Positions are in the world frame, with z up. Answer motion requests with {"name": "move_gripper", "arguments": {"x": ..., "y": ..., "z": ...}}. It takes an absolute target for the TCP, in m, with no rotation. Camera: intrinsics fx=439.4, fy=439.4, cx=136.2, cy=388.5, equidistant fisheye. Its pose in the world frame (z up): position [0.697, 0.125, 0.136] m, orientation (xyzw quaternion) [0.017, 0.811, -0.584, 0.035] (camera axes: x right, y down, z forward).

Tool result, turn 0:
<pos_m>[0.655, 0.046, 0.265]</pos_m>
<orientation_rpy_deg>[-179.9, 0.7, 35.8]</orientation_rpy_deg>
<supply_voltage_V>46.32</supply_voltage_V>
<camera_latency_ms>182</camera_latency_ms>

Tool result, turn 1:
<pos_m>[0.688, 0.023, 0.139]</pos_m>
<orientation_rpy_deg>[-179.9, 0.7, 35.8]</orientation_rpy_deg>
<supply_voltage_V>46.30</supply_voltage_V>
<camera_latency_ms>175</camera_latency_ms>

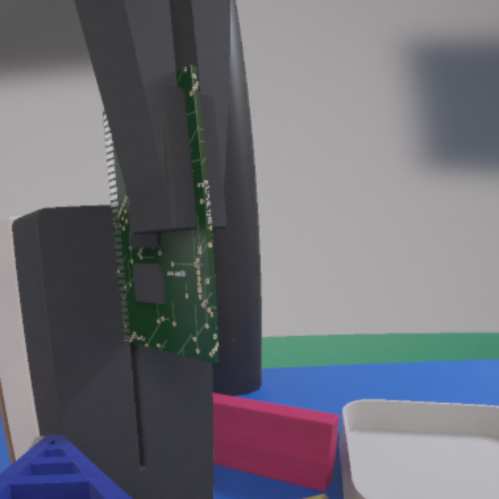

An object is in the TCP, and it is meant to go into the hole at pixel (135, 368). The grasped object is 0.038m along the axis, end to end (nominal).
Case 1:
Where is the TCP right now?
[0.688, 0.023, 0.139]
